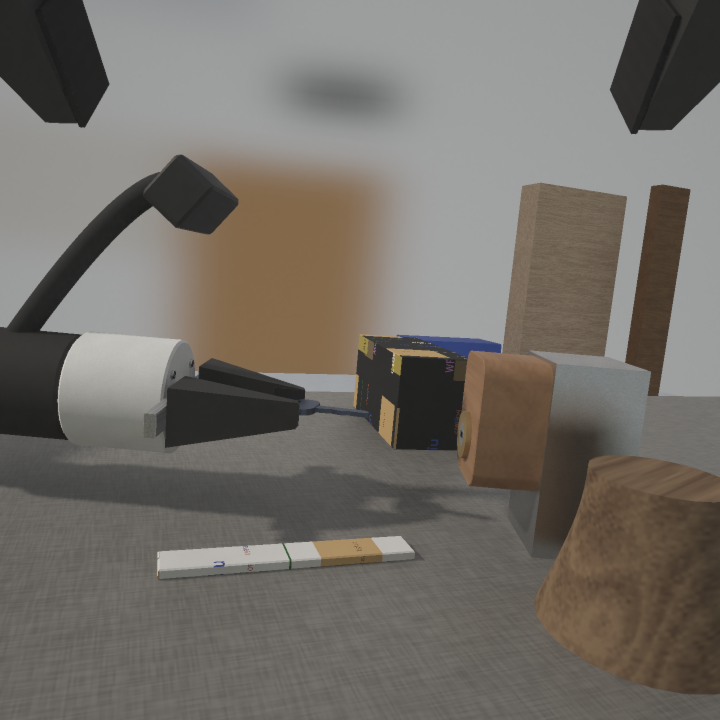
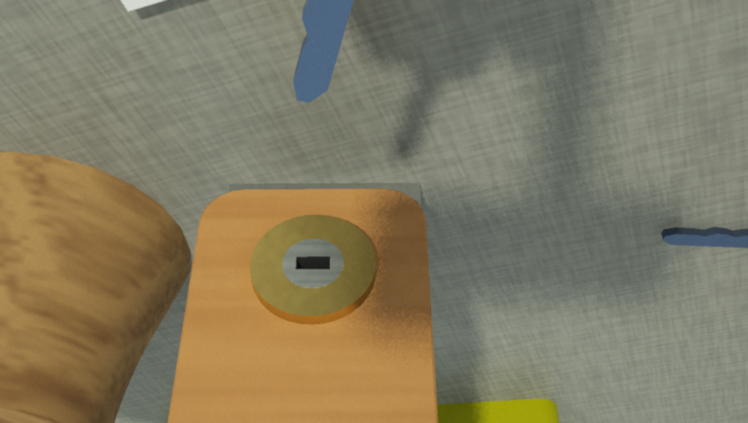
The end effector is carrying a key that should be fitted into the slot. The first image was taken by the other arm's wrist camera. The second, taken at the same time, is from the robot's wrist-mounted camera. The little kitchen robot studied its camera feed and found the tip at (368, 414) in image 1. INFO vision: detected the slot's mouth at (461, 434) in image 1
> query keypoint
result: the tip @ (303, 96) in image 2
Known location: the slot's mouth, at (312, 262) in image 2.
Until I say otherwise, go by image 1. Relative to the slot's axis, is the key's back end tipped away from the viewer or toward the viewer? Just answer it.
Away
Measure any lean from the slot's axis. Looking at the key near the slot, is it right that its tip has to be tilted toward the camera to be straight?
No
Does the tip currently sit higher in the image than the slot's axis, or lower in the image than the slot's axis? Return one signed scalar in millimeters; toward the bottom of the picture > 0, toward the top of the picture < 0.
-6
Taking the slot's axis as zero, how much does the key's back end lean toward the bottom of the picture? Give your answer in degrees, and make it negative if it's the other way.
-2
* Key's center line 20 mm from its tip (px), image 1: (332, 410)
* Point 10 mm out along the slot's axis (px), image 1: (442, 432)
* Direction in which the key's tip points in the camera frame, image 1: [0.97, 0.09, -0.25]
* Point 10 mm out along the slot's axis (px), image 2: (310, 231)
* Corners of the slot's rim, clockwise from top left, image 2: (296, 256), (330, 256), (329, 269), (295, 269)
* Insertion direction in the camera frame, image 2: [0.00, 0.64, 0.77]
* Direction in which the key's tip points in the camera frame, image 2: [-0.25, 0.64, 0.73]
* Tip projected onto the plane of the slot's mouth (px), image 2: (319, 287)
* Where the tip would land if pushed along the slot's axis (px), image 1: (462, 422)
